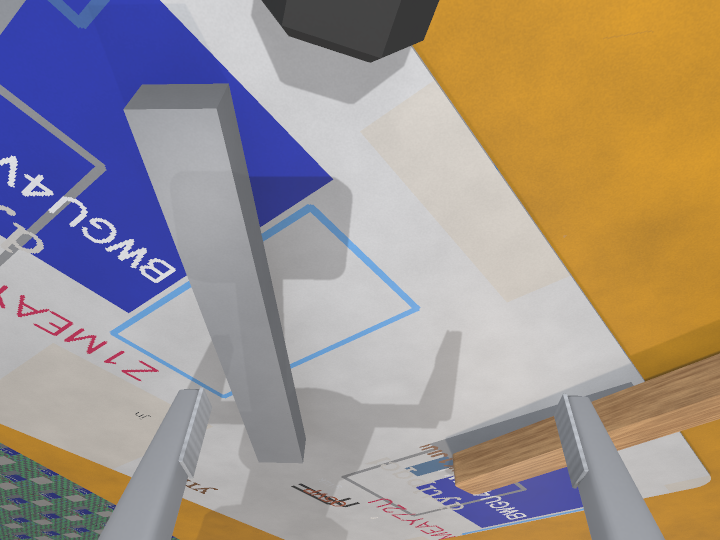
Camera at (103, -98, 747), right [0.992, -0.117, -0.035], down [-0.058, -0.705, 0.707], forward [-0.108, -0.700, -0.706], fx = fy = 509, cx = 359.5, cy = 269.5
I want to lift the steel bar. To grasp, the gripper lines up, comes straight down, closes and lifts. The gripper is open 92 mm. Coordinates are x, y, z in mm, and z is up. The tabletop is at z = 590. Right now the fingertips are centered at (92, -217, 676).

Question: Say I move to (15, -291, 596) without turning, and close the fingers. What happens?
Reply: It's held firmly, and lifts cleanly.
